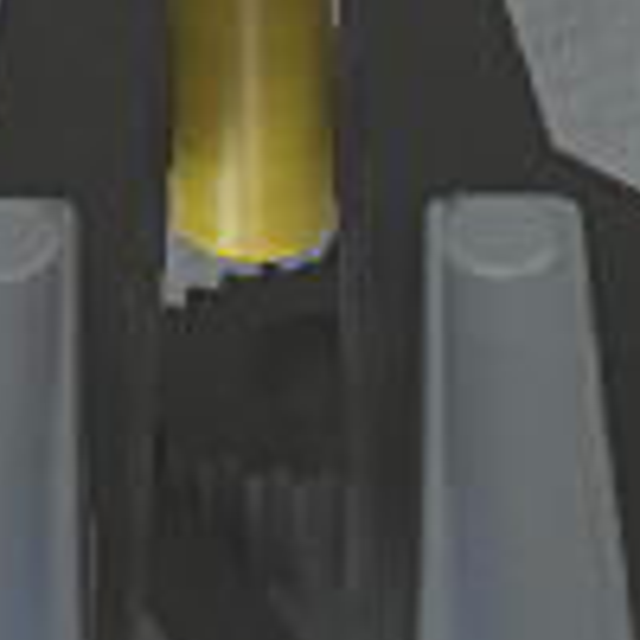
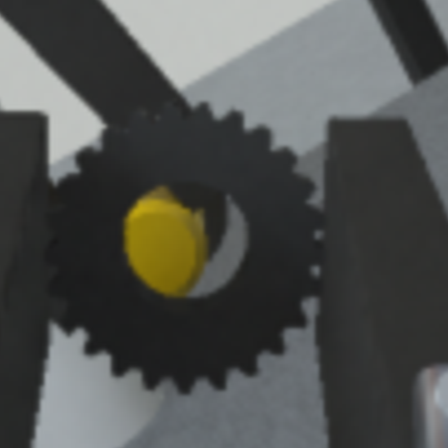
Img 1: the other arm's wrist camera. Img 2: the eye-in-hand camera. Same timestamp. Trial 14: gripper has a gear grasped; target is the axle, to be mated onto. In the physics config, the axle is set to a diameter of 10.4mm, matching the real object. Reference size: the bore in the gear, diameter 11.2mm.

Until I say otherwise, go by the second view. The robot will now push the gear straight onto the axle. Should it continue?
No. Shift the gear 3.1 mm left and 2.6 mm toward the bottom of the picture. Then slide it straight on.
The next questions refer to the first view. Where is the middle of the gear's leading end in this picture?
(317, 361)
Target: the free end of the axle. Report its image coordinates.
(254, 227)
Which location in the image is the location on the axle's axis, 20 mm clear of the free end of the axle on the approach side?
(259, 498)
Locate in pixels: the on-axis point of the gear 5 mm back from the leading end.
(316, 427)
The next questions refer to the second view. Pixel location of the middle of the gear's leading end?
(186, 236)
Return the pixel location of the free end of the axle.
(154, 254)
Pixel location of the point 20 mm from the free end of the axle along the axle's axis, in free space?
(148, 276)
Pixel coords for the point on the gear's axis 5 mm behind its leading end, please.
(185, 242)
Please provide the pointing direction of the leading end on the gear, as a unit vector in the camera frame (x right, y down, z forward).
[-0.04, 0.11, 0.99]
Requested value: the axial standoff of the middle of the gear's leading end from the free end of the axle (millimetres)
10.1 mm
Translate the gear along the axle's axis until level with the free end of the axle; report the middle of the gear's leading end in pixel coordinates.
(186, 227)
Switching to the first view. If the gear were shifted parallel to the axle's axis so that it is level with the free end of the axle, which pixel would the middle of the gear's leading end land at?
(316, 223)
